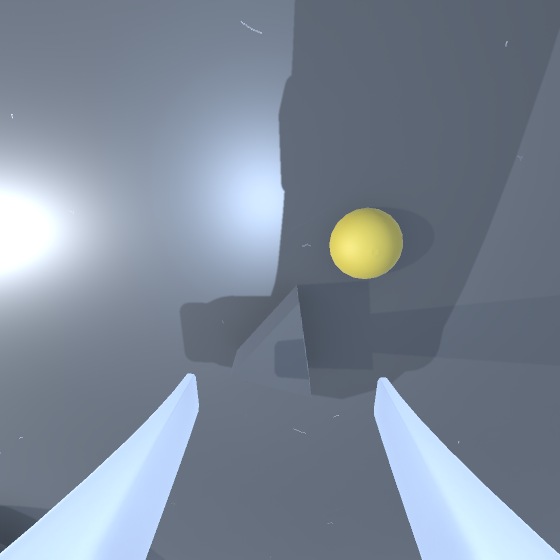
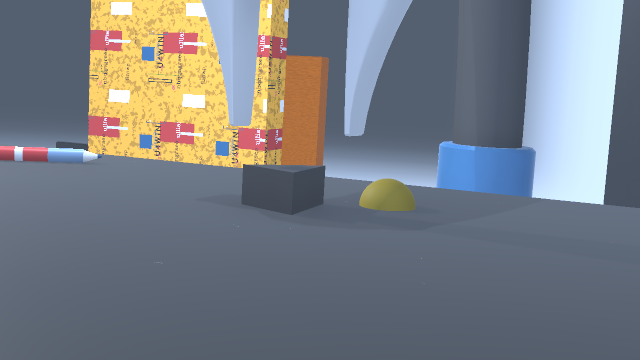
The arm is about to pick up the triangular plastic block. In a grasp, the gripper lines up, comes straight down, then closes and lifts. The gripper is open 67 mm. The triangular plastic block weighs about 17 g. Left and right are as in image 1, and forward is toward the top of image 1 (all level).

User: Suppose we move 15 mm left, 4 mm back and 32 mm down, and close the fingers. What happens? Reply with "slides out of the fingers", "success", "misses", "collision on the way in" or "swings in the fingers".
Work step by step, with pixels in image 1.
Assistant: Open fingertips: (187, 351) and (323, 353)
Their height above the table: 9 mm
Way in: clear.
The fingers overlap it by 12 mm from their tips.
Width at the pads: 35 mm
Once gripped, the pads press on it head-on.
Weight: about 17 g
Center of mass: (279, 347), 7 mm horizontally from the middle of where it's gripped
The pads can hold that.
Answer: success

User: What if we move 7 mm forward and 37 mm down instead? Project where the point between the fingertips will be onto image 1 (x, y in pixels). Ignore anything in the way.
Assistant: (286, 327)
